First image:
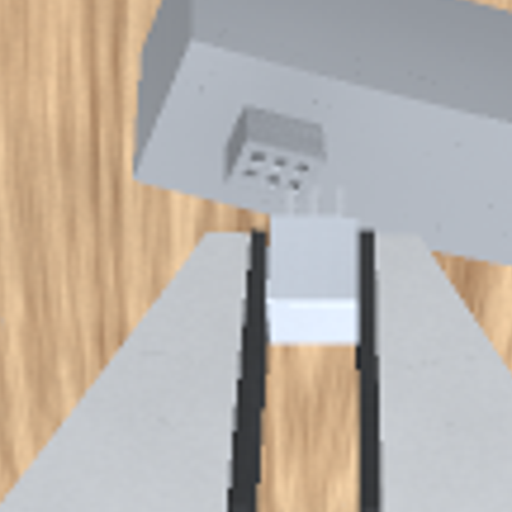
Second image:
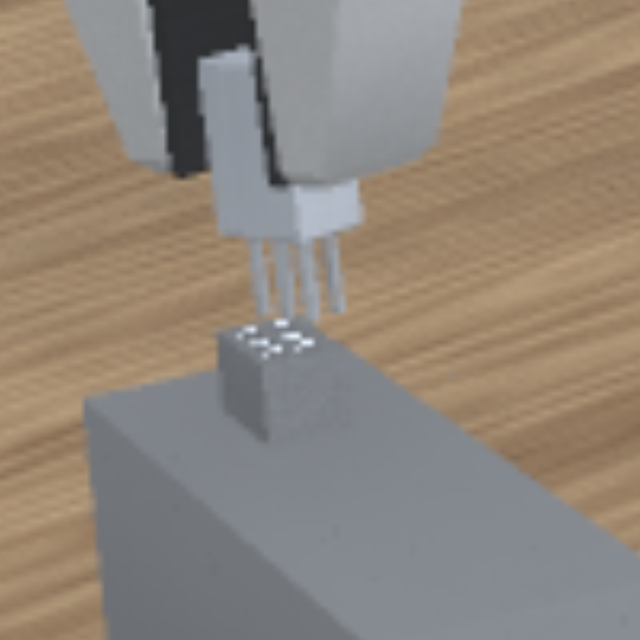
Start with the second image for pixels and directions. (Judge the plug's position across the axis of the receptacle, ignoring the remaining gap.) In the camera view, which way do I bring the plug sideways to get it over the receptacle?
To the left

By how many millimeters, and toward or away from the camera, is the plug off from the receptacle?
3.8 mm toward the camera.

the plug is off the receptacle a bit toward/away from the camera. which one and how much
toward, 3.8 mm
